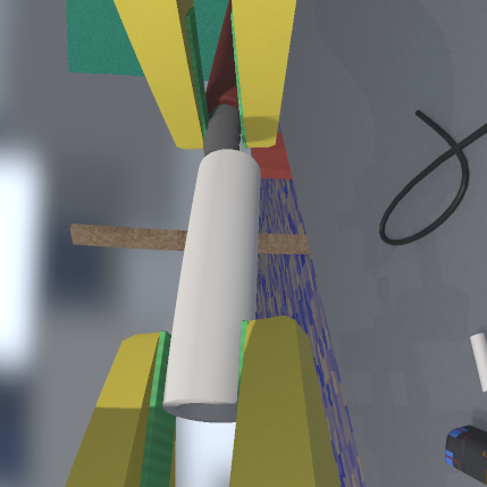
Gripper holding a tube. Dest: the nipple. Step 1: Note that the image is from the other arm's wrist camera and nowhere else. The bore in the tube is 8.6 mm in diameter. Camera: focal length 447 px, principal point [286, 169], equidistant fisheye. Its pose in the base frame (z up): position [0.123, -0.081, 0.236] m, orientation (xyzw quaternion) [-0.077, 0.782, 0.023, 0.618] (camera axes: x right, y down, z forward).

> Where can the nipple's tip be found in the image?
[219, 158]

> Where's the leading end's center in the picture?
[229, 171]

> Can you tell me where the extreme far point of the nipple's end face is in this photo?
[218, 169]

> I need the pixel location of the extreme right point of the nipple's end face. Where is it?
[234, 160]

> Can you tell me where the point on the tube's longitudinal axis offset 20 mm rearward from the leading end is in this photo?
[220, 255]

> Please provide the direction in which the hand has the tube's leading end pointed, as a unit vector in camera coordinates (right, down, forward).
[-0.01, -0.69, 0.73]

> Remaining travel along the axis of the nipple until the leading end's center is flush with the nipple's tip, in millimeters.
9 mm

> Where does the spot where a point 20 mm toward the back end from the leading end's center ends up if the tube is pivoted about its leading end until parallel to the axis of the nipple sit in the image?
[220, 255]

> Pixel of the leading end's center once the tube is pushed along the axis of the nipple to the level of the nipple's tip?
[233, 143]

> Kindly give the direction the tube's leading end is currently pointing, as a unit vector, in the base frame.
[0.80, -0.58, -0.12]

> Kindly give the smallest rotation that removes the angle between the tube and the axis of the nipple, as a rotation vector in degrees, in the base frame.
[0, 0, 0]

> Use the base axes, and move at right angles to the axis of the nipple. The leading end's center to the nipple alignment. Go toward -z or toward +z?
+z

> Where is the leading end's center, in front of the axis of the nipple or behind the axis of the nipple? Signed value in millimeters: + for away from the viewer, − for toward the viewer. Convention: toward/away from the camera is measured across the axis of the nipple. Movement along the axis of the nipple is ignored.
-5
